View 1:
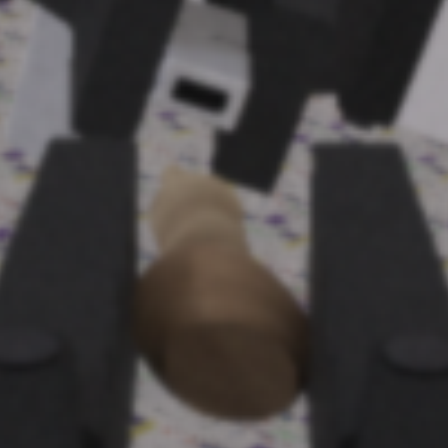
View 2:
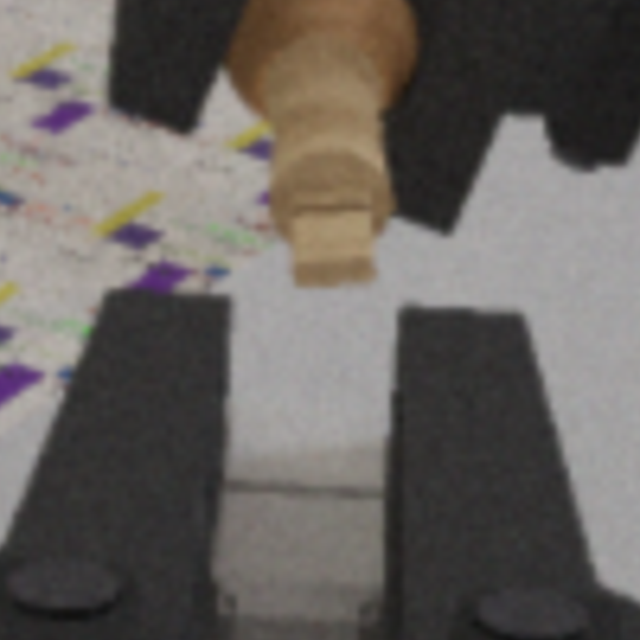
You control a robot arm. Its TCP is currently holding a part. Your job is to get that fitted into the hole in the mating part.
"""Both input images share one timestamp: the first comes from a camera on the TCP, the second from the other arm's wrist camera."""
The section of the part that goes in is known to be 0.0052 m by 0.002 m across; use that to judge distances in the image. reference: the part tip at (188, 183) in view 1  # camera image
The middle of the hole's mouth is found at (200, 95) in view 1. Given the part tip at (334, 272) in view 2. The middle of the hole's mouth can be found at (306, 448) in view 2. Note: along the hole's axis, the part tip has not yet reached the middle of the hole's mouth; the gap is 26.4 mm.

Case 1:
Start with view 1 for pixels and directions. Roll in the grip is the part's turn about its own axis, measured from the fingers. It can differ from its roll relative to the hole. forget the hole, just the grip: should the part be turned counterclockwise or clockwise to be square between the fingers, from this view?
counterclockwise
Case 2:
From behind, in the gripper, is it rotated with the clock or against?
with
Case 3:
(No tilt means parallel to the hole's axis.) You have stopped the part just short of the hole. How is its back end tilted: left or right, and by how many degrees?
Right, 4°
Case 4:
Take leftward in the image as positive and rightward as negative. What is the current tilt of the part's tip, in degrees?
4°
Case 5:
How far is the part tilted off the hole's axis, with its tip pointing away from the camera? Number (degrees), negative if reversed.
5
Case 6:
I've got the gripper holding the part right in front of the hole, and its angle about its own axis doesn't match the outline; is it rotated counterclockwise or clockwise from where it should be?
It's rotated 8° clockwise from where it should be.
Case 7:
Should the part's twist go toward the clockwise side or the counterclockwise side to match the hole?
counterclockwise
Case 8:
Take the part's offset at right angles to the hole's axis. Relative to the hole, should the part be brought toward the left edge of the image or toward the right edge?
It should be brought toward the right edge.
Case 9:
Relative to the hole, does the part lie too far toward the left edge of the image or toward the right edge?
It lies too far toward the left edge.
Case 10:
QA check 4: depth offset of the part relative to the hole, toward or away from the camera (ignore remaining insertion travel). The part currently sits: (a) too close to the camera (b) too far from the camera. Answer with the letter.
a
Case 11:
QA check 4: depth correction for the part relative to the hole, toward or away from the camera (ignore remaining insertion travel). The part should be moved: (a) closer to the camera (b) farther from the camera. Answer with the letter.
b
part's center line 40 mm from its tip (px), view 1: (224, 342)
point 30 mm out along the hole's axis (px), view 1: (196, 209)
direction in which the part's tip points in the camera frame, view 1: [-0.04, -0.30, 0.95]
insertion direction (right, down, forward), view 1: [0.04, -0.38, 0.92]
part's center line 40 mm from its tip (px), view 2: (319, 33)
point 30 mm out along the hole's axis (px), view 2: (318, 263)
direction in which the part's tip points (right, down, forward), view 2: [0.00, 0.48, -0.88]
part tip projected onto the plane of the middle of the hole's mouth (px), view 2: (326, 437)
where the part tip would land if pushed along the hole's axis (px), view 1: (192, 86)
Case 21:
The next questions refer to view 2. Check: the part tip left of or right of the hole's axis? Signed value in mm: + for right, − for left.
1
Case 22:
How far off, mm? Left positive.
-1 mm
